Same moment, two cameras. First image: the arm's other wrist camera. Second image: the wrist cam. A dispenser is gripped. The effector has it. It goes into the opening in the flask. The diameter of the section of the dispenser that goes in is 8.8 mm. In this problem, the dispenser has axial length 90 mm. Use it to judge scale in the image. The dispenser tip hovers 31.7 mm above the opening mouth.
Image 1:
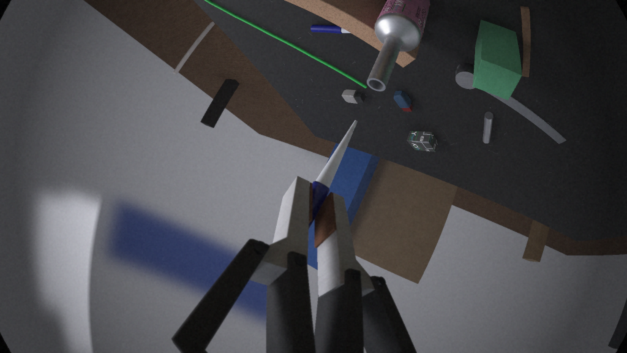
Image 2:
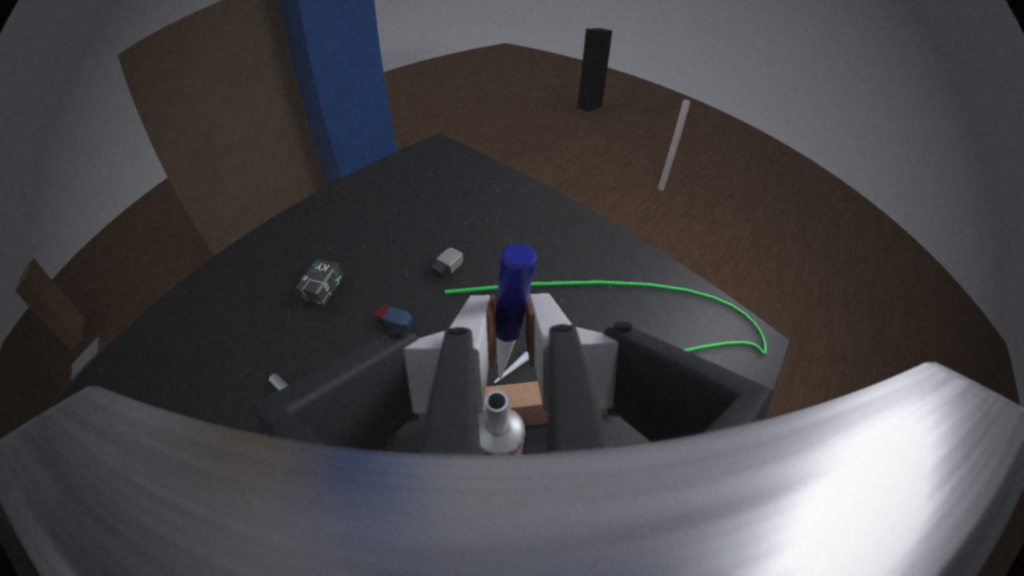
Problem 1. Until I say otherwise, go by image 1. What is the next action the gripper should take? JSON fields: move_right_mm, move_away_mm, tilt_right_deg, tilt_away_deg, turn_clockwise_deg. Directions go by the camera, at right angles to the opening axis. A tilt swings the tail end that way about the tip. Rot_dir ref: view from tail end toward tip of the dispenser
{"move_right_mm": 2.5, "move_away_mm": 0.3, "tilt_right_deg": 3, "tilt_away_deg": 3, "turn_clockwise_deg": 0}

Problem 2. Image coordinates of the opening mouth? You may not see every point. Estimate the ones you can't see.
(376,84)

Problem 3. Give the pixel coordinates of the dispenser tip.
(356,121)

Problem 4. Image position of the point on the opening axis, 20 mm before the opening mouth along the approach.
(366,107)

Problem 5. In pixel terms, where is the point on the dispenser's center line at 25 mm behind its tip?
(338,154)

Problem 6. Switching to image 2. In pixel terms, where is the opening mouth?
(496,401)

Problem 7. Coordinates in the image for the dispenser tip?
(500,377)

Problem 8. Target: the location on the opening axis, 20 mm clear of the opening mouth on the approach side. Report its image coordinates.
(495,387)

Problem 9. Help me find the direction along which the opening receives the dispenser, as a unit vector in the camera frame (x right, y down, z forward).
[-0.02, 0.64, 0.77]

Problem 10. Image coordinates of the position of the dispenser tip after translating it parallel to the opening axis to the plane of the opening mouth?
(500,399)

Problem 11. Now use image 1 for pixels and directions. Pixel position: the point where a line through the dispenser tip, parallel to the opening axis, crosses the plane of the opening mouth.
(372,83)
